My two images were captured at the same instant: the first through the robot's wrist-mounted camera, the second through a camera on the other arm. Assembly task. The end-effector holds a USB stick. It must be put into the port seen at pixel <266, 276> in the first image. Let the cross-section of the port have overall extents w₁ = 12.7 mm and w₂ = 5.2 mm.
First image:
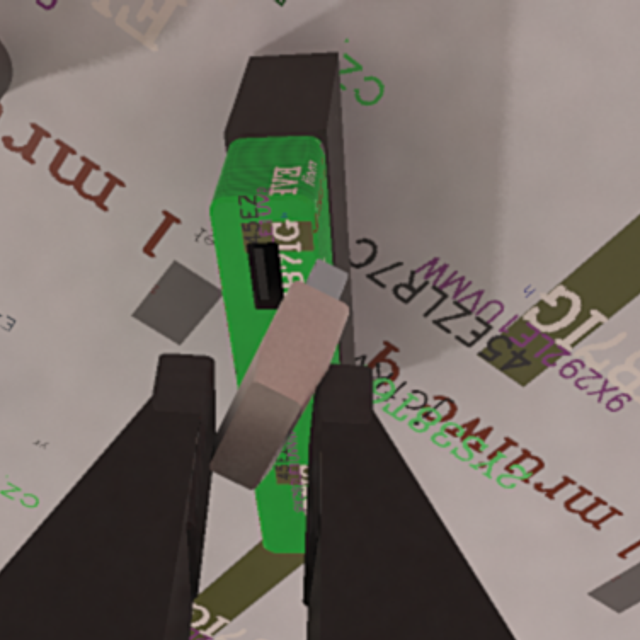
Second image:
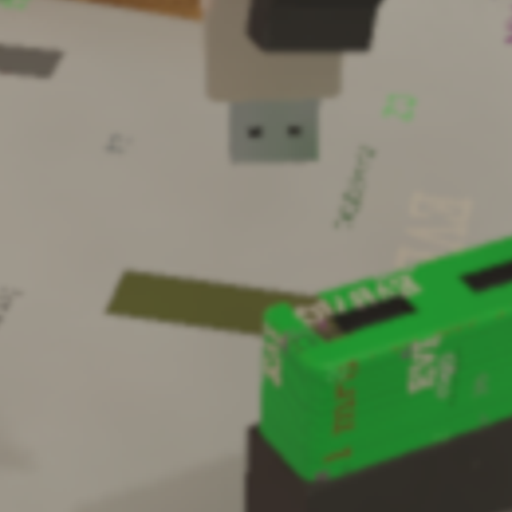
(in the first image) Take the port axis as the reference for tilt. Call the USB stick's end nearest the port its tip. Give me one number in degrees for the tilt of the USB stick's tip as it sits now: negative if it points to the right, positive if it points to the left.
-9°
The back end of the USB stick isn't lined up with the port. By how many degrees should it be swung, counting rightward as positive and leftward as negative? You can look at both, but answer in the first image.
+9°
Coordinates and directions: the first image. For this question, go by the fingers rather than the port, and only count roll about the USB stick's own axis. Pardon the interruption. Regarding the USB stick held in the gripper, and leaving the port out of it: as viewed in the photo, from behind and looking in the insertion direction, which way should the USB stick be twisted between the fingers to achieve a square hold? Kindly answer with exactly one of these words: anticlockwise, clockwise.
anticlockwise
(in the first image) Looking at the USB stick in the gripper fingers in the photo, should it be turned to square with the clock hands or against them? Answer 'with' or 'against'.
against
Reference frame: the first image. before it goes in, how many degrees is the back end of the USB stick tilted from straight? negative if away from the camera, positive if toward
+5°
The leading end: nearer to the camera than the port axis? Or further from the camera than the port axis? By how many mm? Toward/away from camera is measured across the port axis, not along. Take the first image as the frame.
Nearer, 13.4 mm
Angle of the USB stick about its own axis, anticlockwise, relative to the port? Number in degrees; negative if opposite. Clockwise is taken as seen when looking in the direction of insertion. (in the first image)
-27
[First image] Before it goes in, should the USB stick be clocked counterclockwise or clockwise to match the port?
counterclockwise
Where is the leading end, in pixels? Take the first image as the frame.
[314, 301]
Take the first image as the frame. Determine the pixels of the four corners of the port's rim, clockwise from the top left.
[245, 242], [278, 241], [286, 309], [254, 310]
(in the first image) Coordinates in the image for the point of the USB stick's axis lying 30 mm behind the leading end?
[255, 433]
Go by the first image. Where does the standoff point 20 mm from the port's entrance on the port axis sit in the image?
[250, 354]
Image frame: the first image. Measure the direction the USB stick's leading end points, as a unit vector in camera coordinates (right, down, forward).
[0.23, -0.55, 0.80]
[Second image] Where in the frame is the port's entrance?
[374, 313]
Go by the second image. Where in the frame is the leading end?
[273, 153]
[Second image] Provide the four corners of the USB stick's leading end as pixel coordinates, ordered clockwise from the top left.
[228, 144], [317, 141], [319, 162], [229, 165]
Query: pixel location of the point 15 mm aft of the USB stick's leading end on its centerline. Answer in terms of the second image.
[273, 65]
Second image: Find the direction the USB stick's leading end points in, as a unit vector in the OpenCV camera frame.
[0.04, 0.65, 0.76]
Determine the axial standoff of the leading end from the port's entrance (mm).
23.5 mm
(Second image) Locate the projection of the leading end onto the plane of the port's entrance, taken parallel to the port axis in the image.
[267, 296]
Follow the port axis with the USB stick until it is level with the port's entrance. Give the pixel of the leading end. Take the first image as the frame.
[326, 211]
